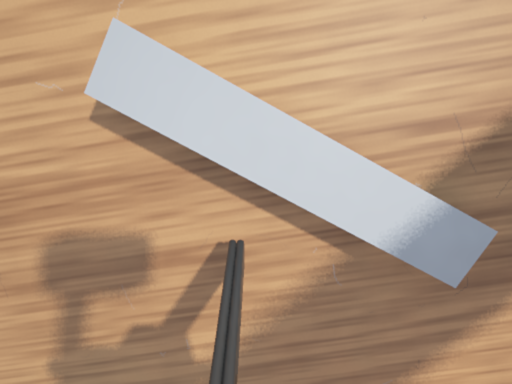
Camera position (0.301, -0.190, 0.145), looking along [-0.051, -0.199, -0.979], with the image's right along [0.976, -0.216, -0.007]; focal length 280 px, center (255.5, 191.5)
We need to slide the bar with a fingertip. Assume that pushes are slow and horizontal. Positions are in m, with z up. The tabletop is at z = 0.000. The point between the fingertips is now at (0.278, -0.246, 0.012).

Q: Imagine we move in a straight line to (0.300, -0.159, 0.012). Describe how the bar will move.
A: It slides, and turns clockwise by about 25° (seen from above).
